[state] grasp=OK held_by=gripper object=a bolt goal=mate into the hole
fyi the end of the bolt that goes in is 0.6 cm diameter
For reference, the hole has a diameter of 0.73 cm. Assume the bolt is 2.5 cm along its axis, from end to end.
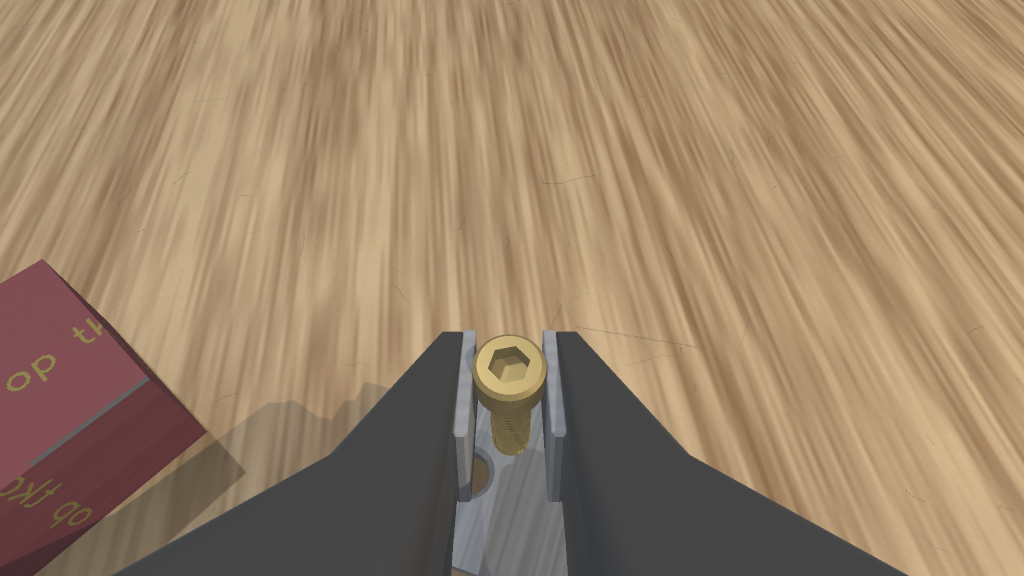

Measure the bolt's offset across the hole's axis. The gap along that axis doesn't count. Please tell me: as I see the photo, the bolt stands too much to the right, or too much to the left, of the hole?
Too much to the right
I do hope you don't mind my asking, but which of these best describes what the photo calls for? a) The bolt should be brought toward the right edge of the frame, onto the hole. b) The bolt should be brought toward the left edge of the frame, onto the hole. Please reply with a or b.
b
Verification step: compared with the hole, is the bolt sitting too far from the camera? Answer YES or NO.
YES
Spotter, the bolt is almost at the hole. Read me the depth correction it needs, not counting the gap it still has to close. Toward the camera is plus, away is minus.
+2.9 mm
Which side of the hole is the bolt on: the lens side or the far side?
the far side
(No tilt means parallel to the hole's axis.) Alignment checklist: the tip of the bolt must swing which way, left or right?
left
